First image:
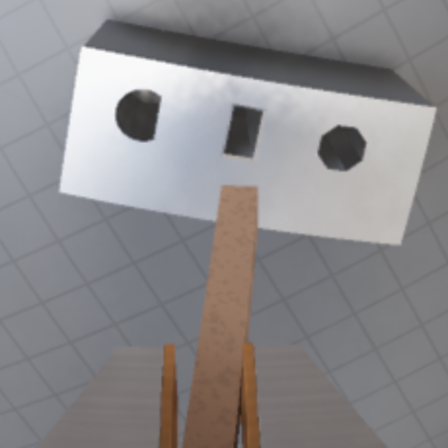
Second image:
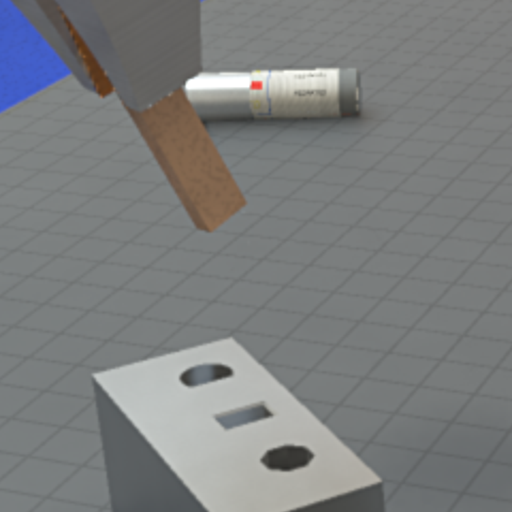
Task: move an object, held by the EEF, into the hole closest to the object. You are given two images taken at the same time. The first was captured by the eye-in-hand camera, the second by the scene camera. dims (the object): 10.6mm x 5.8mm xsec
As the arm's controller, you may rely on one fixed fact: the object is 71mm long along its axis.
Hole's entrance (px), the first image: (243, 133)
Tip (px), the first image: (239, 209)
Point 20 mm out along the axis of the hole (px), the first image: (248, 163)
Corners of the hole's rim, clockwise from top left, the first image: (233, 106), (263, 111), (253, 159), (223, 154)
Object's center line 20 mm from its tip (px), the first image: (229, 303)
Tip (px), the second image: (222, 215)
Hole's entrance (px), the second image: (245, 415)
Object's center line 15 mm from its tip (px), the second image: (189, 158)
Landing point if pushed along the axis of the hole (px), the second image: (243, 408)
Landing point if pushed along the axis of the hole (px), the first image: (230, 127)
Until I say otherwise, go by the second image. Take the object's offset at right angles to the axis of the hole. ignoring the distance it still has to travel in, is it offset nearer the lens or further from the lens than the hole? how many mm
further from the lens, 3 mm
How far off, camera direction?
3 mm too far from the camera.
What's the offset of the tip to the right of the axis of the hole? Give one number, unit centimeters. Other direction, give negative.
0.0
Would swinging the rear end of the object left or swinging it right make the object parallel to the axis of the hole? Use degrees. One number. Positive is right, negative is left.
21
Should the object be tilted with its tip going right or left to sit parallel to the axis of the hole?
Left
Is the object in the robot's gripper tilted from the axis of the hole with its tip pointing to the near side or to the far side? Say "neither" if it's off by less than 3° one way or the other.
Far side
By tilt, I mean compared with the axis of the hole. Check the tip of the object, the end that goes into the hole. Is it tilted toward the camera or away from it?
Away from it
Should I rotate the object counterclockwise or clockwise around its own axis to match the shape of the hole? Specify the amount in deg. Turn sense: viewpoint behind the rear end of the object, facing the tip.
11° clockwise
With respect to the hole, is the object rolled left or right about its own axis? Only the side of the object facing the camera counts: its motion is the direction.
Right
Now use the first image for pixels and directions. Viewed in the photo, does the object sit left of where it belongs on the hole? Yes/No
Yes
